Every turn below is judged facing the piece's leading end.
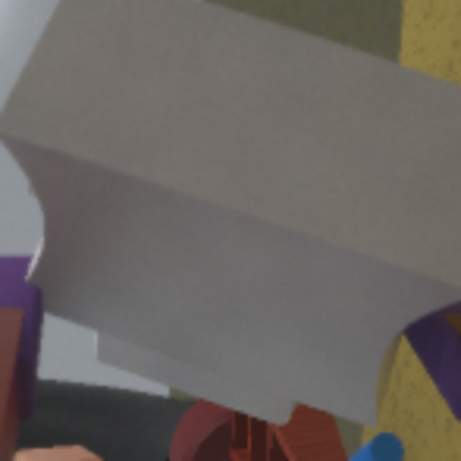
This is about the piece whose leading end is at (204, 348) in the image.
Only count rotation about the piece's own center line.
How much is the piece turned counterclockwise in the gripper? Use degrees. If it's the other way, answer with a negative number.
20
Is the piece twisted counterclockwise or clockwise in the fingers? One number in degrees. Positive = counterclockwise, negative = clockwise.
20
